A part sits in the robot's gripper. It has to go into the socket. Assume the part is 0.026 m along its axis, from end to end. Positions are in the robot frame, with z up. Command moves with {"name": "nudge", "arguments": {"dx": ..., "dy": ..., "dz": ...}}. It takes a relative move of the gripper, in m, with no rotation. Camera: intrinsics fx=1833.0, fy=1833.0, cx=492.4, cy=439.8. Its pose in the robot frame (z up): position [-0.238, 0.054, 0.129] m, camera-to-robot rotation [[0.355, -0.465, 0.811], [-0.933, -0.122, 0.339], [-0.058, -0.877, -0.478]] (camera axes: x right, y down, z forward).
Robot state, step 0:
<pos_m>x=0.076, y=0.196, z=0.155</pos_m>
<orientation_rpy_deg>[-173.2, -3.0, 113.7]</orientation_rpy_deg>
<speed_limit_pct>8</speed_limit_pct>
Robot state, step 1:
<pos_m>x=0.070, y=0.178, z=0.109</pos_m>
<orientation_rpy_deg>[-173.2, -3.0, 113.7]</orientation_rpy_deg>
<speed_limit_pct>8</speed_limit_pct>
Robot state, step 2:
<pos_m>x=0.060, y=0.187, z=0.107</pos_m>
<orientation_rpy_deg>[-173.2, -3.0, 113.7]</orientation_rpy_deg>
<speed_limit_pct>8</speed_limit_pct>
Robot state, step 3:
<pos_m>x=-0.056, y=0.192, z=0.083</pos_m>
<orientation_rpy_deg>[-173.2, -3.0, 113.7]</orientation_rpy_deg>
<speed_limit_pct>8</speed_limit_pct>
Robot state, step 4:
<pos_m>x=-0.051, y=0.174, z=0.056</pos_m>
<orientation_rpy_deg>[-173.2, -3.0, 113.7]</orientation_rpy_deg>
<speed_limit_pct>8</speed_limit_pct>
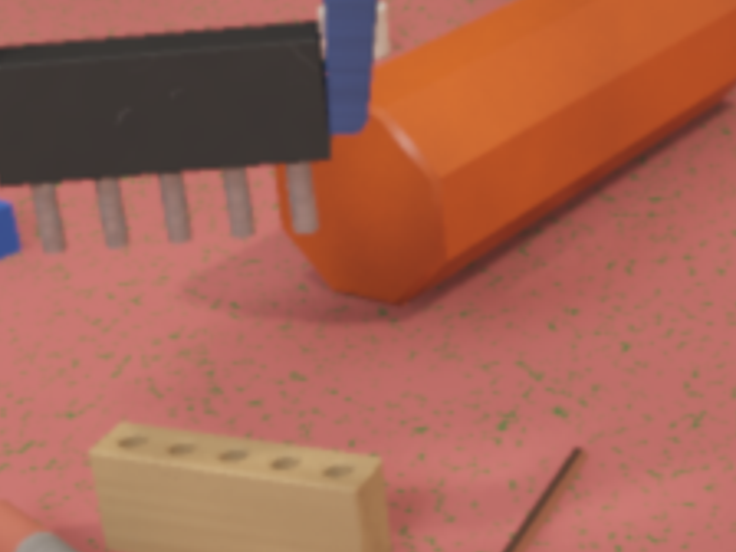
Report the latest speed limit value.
8%
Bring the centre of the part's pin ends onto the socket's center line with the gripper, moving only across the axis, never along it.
{"name": "nudge", "arguments": {"dx": 0.005, "dy": 0.000, "dz": 0.000}}
